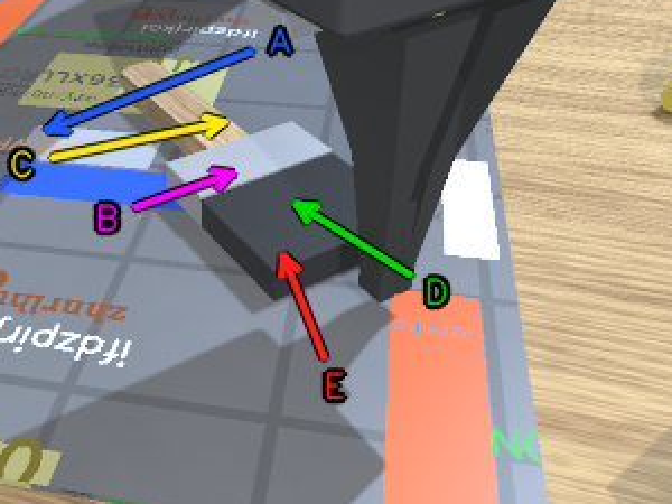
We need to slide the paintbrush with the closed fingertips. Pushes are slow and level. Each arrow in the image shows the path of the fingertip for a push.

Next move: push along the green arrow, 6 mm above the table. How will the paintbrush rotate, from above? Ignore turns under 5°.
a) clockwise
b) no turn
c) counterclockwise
b
